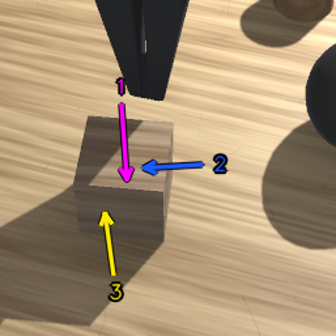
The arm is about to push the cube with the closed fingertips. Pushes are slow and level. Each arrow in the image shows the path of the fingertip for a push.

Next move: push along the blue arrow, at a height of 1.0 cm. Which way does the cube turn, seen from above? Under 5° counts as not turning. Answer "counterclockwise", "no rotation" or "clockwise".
counterclockwise
